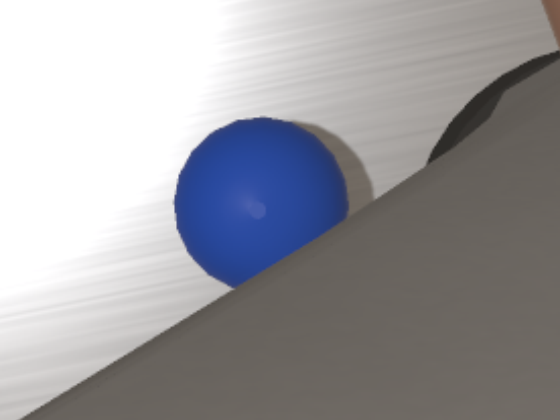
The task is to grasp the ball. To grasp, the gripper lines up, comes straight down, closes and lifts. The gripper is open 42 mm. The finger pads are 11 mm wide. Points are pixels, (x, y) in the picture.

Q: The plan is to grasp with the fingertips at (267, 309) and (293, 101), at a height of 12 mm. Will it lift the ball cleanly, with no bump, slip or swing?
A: Yes.
